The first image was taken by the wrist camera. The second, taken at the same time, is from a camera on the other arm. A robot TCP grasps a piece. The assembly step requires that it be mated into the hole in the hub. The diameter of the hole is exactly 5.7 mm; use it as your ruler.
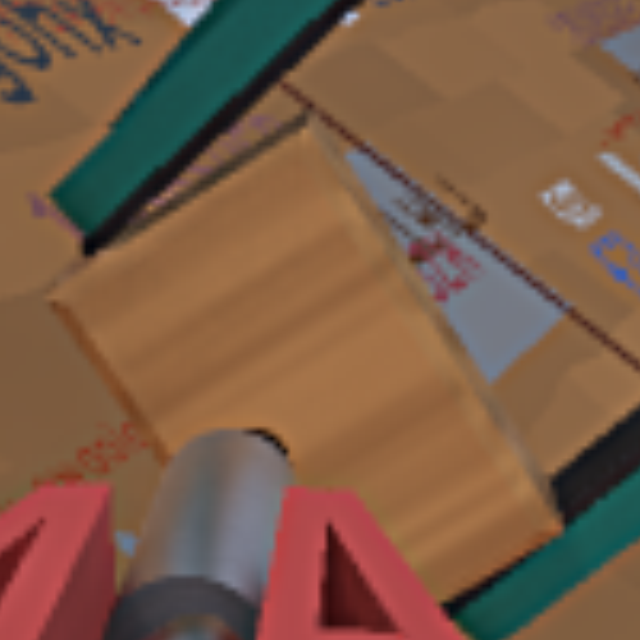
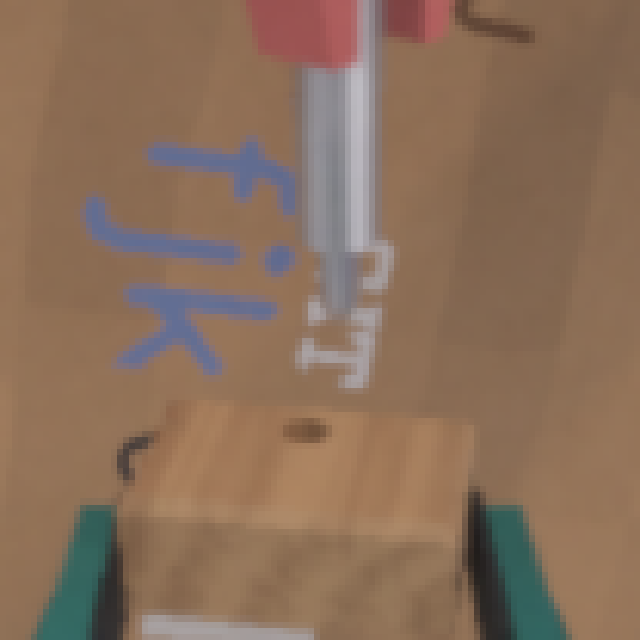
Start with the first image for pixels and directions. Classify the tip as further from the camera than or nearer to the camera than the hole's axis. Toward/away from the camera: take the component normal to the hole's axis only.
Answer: nearer

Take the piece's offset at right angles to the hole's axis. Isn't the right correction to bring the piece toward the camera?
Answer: No

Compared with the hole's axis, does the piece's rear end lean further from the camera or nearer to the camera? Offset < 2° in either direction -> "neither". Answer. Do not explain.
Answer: neither

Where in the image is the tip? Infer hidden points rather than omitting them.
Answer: x=240, y=455

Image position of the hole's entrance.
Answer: x=254, y=463

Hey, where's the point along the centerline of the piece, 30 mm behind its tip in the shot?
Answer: x=203, y=598

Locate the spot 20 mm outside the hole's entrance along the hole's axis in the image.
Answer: x=235, y=541

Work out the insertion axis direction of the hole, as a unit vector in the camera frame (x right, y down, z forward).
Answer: [0.00, -0.33, 0.94]

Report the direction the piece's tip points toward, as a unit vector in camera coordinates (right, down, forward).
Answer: [0.00, -0.33, 0.94]

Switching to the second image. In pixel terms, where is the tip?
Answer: x=338, y=318

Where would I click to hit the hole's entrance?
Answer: x=306, y=431

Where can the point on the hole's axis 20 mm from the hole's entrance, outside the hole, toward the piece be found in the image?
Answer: x=303, y=280

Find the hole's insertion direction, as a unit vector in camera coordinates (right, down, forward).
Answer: [0.02, 0.83, 0.56]

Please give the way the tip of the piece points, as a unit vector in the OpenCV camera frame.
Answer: [0.02, 0.83, 0.56]

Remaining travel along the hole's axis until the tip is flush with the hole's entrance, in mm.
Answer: 17.1 mm

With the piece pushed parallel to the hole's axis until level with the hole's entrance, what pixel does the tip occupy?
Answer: x=339, y=448

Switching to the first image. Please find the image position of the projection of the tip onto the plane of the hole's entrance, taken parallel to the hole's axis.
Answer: x=255, y=396

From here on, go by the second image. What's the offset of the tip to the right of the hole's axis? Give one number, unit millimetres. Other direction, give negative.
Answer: 3.9

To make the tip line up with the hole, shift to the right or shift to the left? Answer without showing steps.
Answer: left

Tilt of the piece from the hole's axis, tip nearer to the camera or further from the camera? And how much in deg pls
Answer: 0°
